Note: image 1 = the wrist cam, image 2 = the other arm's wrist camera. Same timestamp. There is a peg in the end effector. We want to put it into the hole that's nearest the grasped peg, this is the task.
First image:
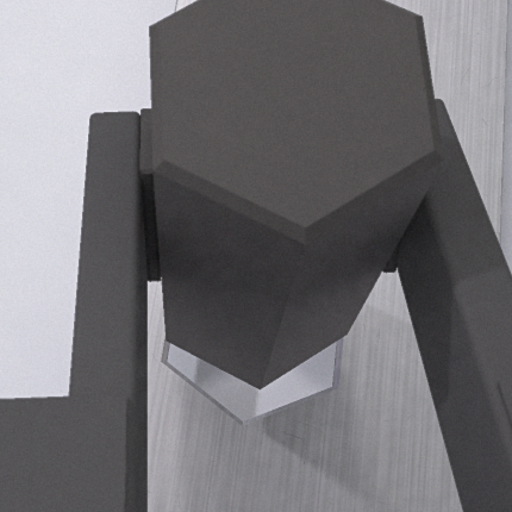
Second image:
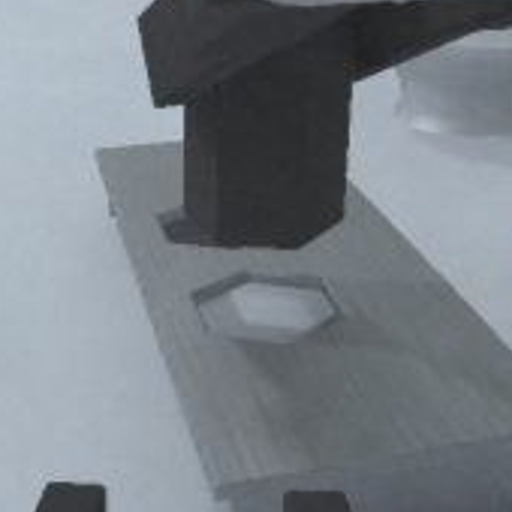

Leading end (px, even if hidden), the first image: (252, 289)
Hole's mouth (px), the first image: (255, 325)
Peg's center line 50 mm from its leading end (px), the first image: (275, 172)
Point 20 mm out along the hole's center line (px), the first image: (261, 291)
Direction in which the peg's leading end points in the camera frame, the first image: [0.02, 0.39, 0.92]
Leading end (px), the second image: (263, 220)
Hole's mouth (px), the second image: (268, 303)
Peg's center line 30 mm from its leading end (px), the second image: (267, 89)
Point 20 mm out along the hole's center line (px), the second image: (269, 223)
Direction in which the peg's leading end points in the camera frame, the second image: [-0.01, 0.87, 0.49]
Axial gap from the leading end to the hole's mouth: 20.9 mm
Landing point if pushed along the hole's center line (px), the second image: (262, 304)
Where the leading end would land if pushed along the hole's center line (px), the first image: (247, 325)
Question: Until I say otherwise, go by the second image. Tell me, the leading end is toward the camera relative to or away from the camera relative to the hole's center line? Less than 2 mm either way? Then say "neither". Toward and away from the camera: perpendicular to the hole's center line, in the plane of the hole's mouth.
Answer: neither
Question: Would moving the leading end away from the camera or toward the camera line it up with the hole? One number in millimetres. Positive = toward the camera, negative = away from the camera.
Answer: -0.5
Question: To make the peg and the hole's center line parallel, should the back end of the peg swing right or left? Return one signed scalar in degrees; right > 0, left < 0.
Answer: -1
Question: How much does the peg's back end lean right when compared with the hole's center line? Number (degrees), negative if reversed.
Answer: 1
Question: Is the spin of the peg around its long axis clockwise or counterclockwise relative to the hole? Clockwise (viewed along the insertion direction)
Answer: Counterclockwise
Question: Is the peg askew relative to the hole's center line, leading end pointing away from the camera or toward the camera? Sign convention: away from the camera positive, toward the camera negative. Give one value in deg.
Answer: 1
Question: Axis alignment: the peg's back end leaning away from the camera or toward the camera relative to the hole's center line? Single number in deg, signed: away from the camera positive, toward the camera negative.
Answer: -1
